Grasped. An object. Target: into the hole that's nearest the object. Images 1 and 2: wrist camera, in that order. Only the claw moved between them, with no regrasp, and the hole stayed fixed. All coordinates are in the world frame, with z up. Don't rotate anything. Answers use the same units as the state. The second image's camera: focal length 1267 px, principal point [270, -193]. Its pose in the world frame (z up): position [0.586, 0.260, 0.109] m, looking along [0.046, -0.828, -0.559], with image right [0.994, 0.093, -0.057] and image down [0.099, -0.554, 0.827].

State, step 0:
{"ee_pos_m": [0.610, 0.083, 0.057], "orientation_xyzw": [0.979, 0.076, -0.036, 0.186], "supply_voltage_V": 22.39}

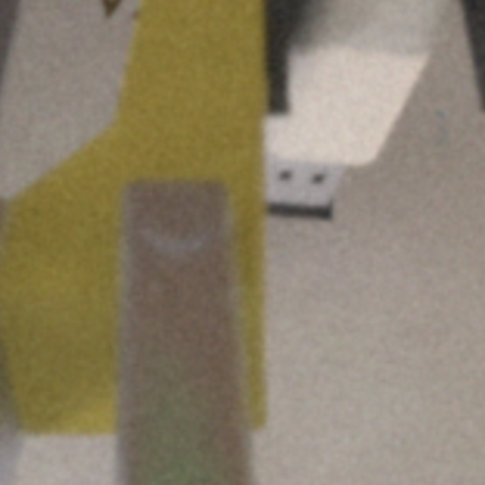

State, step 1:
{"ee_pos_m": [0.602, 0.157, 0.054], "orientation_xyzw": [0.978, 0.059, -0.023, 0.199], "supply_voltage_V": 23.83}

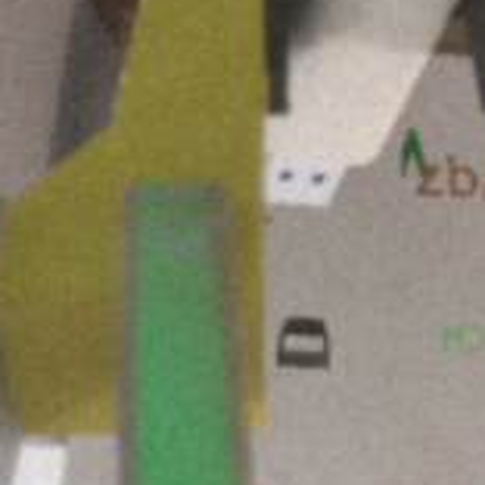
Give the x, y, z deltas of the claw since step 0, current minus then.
[-0.008, 0.074, -0.003]
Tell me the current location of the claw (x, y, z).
[0.602, 0.157, 0.054]
